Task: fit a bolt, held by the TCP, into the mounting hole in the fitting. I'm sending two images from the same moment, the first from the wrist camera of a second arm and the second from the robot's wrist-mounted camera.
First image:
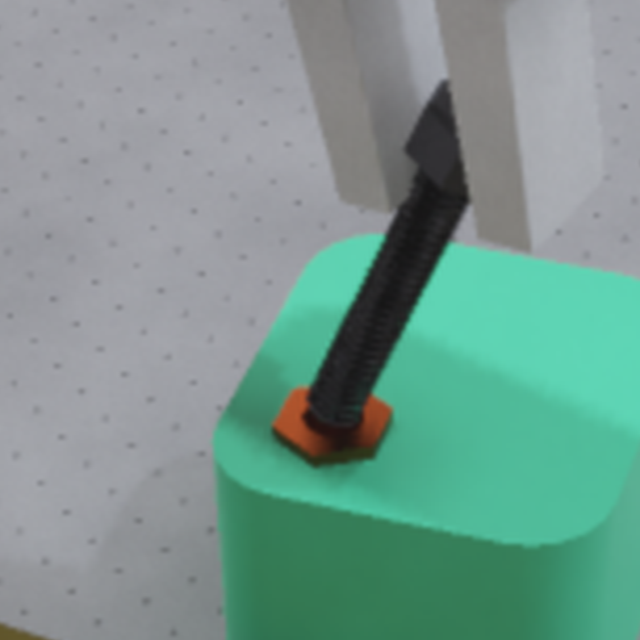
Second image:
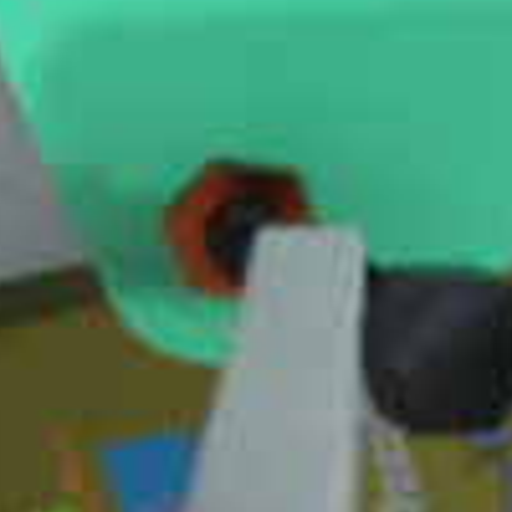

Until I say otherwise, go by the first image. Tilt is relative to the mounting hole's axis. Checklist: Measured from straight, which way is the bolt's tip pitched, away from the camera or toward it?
The tip is pitched 2° away from the camera.
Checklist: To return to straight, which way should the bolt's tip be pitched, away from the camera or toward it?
The tip should be pitched 2° toward the camera.
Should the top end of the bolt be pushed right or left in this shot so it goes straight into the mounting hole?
Left.
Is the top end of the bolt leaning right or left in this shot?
Right.
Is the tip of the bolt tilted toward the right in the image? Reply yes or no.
no
